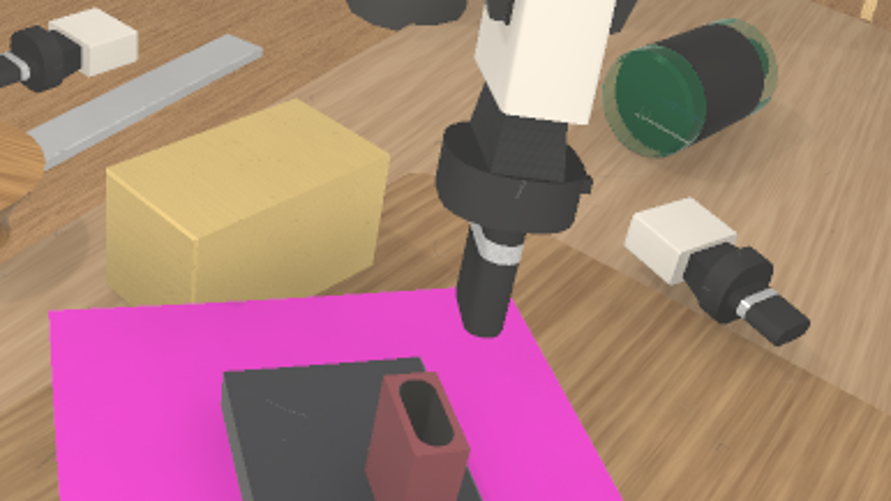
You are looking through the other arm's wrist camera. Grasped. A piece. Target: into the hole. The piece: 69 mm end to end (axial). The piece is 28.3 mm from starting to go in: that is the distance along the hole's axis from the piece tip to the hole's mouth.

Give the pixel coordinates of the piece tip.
[477, 313]

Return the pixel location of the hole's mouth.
[426, 411]

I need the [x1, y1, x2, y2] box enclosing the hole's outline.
[398, 379, 454, 446]

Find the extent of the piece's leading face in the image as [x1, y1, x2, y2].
[455, 289, 500, 338]

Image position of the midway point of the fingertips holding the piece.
[546, 12]

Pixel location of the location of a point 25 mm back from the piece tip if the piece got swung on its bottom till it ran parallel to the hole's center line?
[504, 201]

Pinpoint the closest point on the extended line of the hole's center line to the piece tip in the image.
[451, 303]

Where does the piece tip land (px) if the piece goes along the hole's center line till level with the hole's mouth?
[450, 421]

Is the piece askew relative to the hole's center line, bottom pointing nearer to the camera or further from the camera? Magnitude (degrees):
10° nearer

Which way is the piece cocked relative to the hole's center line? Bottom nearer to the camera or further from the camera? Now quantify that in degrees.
10° nearer

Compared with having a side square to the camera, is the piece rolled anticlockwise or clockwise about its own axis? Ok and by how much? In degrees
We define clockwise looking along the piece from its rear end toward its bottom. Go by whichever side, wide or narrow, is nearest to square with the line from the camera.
15° anticlockwise

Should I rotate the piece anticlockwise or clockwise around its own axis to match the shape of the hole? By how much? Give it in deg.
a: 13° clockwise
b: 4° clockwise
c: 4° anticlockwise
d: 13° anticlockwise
d

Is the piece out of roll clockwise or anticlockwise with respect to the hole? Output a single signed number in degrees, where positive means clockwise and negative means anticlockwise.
13
